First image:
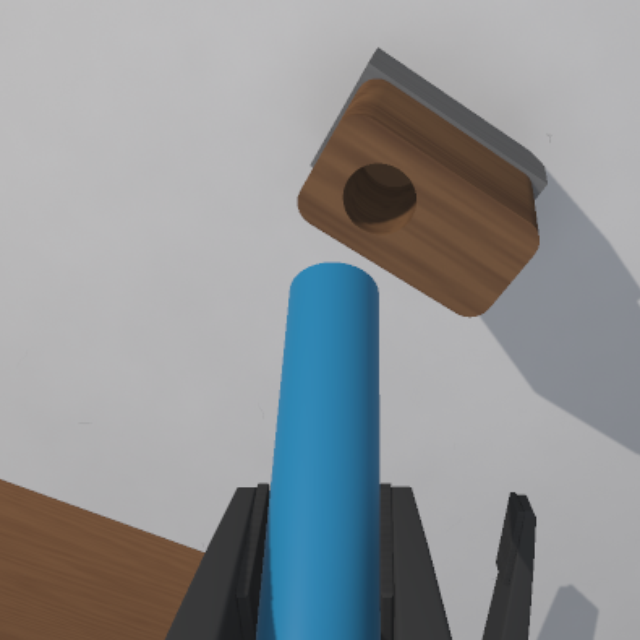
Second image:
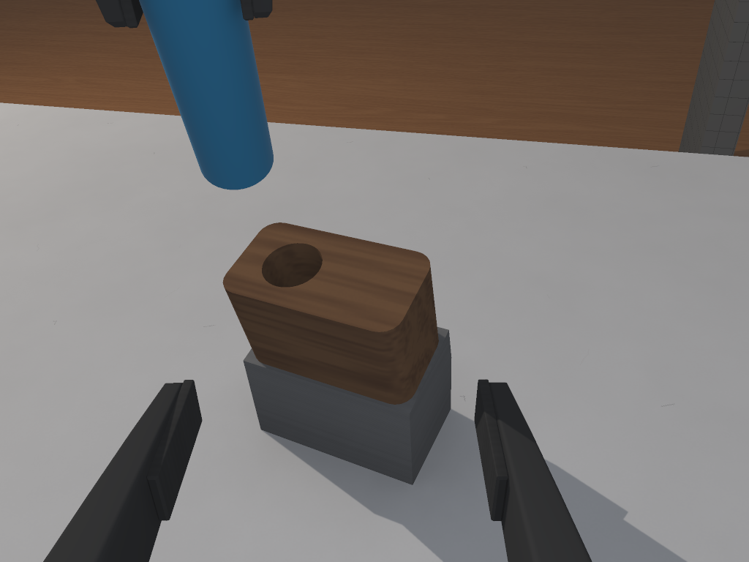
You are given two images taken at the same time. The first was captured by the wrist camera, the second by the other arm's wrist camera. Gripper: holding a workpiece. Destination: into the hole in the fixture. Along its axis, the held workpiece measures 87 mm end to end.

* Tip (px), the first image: [334, 294]
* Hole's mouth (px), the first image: [379, 200]
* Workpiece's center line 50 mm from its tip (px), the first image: [326, 476]
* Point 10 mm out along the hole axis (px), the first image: [375, 213]
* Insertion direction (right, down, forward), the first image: [0.13, -0.56, 0.81]
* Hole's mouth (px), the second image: [292, 264]
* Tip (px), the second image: [236, 159]
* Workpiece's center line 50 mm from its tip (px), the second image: [199, 22]
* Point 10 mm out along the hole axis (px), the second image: [285, 244]
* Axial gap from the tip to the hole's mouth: 50.1 mm
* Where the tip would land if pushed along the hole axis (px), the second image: [278, 276]
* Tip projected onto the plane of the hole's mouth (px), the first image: [363, 214]
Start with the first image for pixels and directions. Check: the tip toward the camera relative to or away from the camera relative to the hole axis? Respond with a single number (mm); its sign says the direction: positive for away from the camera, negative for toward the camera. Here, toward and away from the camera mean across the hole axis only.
5.9
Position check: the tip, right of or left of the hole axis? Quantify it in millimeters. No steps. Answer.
Left, 3.3 mm
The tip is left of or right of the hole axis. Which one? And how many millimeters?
Left, 3.3 mm
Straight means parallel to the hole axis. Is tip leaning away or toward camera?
toward
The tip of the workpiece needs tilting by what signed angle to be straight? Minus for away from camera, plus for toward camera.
-15°
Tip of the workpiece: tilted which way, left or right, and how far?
12° to the left
